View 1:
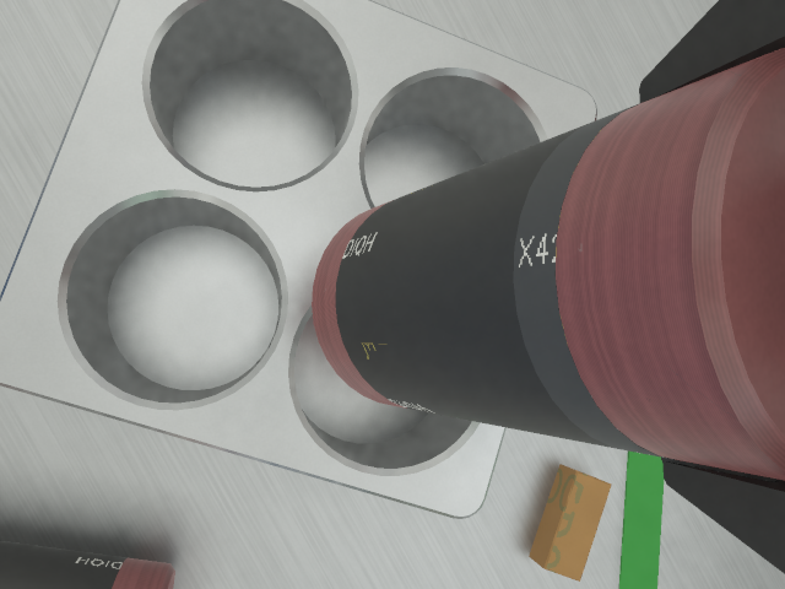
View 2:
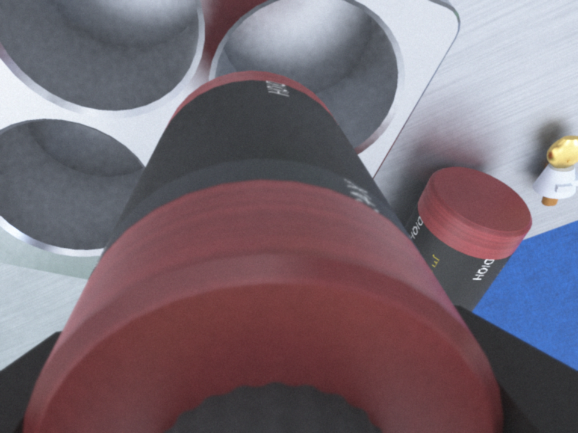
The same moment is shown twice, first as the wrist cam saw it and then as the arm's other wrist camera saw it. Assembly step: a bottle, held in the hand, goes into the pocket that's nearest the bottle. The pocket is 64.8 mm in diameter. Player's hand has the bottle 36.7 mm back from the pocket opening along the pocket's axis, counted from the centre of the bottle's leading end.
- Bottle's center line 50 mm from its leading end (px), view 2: (257,232)
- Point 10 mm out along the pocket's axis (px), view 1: (400,370)
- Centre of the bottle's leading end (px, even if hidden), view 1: (403,304)
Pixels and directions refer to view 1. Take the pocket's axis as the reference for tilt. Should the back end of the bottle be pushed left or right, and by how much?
Left, 17°
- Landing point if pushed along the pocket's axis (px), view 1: (380,310)
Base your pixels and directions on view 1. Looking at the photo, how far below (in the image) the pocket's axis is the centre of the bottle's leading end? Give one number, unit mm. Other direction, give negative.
-19.3
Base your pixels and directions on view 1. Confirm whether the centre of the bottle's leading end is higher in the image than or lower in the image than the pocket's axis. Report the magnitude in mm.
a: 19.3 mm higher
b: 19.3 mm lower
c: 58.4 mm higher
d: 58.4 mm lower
a
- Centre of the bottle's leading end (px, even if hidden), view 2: (253,162)
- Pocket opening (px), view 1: (394,369)
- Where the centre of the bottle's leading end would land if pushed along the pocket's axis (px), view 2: (252,102)
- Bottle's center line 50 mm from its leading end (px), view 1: (519,293)
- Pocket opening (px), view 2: (307,91)
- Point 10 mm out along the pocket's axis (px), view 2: (309,105)
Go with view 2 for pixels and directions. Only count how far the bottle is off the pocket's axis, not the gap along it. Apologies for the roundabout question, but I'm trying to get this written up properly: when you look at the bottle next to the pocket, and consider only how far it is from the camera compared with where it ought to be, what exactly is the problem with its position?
It's too far from the camera
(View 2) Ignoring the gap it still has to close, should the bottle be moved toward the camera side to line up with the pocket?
Yes
